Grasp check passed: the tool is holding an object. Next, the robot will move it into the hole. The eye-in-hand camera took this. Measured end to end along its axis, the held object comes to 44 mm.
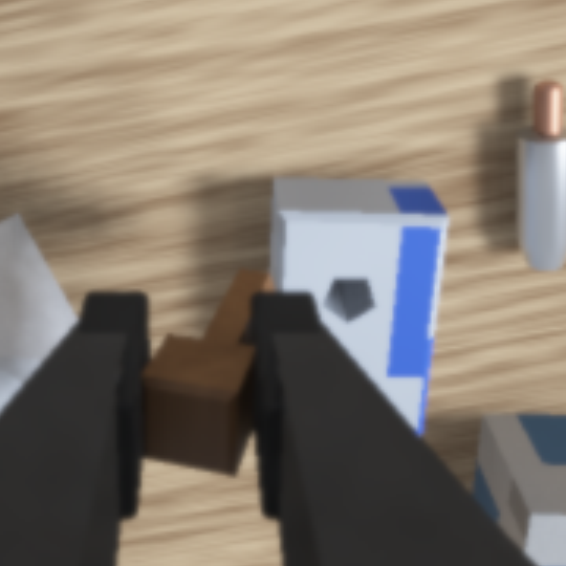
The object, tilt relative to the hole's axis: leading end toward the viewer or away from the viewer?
away

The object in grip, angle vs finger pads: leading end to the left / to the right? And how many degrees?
16° right

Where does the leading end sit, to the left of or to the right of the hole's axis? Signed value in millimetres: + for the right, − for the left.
-18

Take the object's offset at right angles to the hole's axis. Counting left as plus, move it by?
-18 mm

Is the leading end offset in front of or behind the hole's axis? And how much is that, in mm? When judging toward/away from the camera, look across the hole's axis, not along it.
11 mm in front

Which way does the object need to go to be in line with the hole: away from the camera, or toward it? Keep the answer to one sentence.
It needs to go away from the camera.

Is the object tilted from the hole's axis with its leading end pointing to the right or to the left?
right
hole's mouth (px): (349, 298)
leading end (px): (254, 289)
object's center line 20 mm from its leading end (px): (228, 343)
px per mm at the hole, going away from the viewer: 4.3
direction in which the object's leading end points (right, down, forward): [0.28, -0.28, 0.92]
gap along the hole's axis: 11 mm
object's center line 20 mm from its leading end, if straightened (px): (257, 348)
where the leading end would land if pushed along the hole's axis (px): (252, 263)
